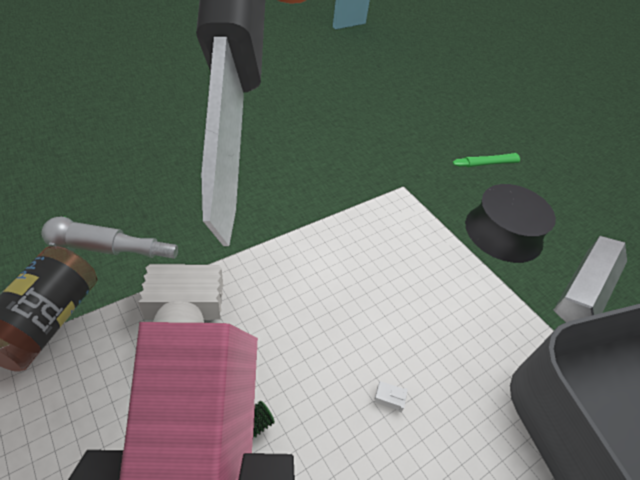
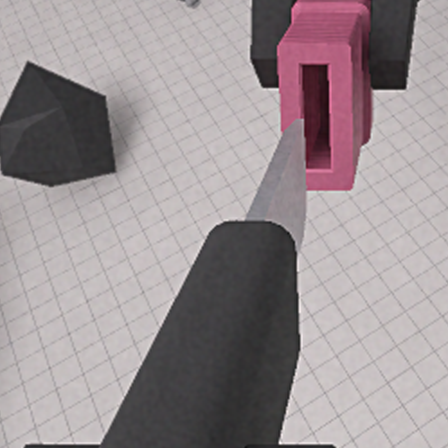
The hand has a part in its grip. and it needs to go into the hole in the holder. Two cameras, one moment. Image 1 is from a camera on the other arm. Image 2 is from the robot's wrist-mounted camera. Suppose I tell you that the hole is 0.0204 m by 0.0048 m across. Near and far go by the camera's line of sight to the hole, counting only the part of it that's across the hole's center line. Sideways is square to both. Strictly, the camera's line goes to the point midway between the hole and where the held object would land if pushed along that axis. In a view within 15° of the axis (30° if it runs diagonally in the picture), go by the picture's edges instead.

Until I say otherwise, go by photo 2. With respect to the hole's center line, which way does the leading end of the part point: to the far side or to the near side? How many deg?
0.1° to the far side
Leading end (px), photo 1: [217, 234]
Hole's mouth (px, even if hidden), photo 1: [208, 331]
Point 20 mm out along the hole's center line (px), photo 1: [217, 221]
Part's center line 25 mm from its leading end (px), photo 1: [226, 114]
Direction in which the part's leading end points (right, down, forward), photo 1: [-0.01, 0.96, -0.27]
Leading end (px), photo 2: [301, 163]
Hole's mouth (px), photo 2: [316, 119]
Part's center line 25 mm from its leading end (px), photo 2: [273, 242]
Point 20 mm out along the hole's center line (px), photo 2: [299, 166]
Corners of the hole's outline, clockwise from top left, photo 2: [301, 65], [328, 65], [330, 170], [305, 170]
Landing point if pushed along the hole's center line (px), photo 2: [316, 122]
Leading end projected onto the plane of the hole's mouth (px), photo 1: [209, 331]
